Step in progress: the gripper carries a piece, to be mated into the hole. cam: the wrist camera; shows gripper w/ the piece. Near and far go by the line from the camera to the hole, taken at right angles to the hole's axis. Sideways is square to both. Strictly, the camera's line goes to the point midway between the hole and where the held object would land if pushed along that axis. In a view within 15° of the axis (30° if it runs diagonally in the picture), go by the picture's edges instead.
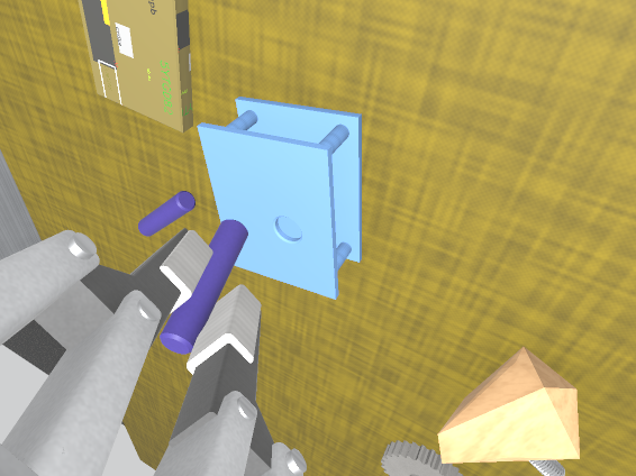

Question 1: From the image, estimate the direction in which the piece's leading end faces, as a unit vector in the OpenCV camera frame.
[0.28, -0.72, 0.64]
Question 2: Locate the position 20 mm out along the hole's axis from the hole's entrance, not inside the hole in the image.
(253, 269)
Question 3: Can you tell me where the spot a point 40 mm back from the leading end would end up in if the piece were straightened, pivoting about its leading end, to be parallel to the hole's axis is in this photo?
(145, 318)
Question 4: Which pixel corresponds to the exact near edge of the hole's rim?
(294, 223)
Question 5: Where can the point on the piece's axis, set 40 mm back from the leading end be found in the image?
(178, 338)
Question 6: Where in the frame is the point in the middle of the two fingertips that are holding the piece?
(210, 281)
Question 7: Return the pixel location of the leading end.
(235, 228)
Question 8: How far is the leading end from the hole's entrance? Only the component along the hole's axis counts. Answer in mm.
11.6 mm
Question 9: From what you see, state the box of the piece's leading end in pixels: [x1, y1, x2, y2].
[223, 219, 246, 236]
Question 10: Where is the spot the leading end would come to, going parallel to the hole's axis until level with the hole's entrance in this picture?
(255, 207)
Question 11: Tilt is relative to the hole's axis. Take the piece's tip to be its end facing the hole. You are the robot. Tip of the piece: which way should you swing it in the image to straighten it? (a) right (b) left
a
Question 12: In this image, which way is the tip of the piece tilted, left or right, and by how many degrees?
Left, 14.0 degrees
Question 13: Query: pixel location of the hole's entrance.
(287, 230)
